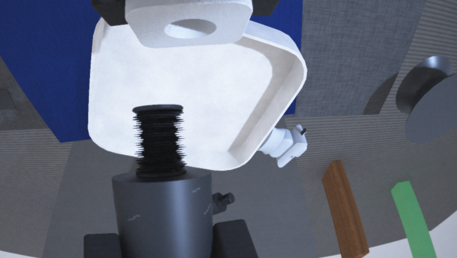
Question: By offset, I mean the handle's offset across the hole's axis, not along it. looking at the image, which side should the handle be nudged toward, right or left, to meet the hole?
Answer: right
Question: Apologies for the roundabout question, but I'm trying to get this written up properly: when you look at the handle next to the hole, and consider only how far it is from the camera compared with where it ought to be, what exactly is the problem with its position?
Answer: It's too close to the camera
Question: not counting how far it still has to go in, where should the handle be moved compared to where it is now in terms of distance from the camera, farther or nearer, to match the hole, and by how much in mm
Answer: farther, 4.5 mm
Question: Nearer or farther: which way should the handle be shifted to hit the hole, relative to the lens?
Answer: Farther
